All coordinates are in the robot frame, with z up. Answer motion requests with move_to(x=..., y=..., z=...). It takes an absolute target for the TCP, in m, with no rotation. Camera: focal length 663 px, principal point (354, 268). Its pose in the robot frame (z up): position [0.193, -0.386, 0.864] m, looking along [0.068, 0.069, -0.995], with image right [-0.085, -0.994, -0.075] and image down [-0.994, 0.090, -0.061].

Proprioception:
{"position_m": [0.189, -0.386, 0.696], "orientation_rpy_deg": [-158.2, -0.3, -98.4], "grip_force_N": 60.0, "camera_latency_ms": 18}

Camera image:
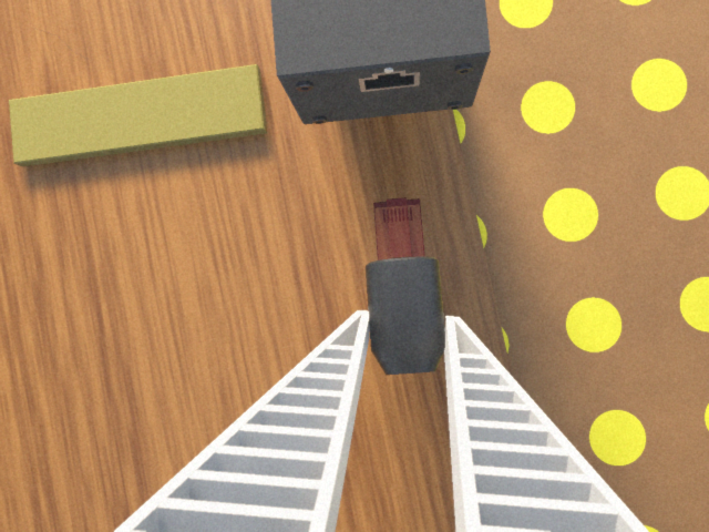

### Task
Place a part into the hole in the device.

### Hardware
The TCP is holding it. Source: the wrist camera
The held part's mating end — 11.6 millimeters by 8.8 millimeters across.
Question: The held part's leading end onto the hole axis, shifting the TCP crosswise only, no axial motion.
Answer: move_to(x=0.189, y=-0.387, z=0.707)
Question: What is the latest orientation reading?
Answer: [-158.2, -0.3, -98.4]
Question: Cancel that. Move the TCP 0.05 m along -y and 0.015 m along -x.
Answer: move_to(x=0.174, y=-0.436, z=0.696)
